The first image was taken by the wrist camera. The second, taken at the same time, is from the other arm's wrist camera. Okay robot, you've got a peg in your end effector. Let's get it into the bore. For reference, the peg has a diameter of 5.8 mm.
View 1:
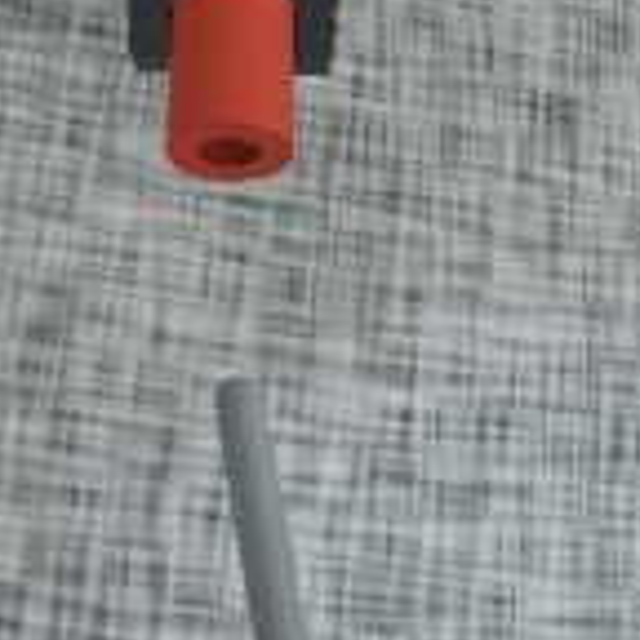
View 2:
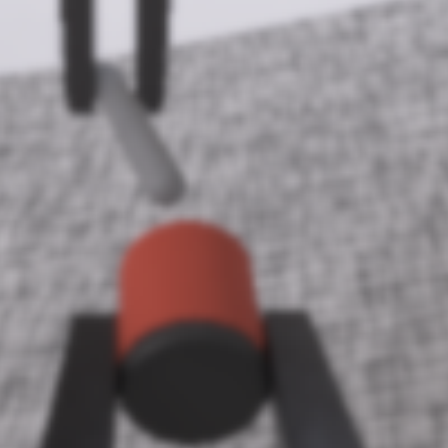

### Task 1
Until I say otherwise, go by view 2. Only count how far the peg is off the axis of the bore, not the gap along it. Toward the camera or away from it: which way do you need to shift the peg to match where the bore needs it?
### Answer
Toward
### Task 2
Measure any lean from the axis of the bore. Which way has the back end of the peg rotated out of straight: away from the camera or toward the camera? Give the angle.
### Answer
Away from the camera, 6°
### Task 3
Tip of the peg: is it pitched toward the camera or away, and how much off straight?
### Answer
Toward, 6°
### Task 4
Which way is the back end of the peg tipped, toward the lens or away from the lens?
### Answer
Away from the lens
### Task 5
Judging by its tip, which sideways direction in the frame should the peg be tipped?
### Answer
Left
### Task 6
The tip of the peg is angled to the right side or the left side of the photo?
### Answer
It is angled to the right side.
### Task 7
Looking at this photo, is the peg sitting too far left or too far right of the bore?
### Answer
It's sitting too far left.
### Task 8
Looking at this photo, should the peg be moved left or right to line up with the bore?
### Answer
It should be moved right.
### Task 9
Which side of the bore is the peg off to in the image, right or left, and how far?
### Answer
Left, 1 mm
